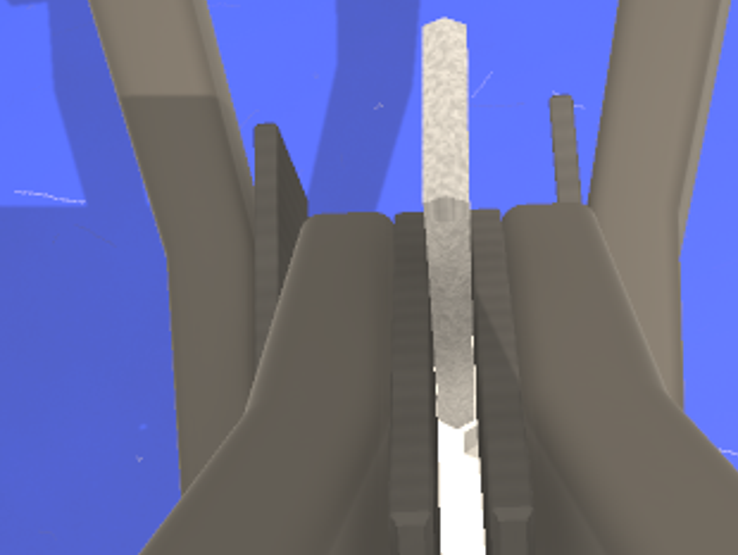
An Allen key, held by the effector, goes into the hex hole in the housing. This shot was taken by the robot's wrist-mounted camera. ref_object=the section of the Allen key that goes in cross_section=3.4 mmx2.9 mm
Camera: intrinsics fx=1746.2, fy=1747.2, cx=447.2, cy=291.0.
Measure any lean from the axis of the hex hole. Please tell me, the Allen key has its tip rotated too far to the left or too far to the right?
Too far to the left.
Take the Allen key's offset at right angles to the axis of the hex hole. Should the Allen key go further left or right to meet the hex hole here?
right
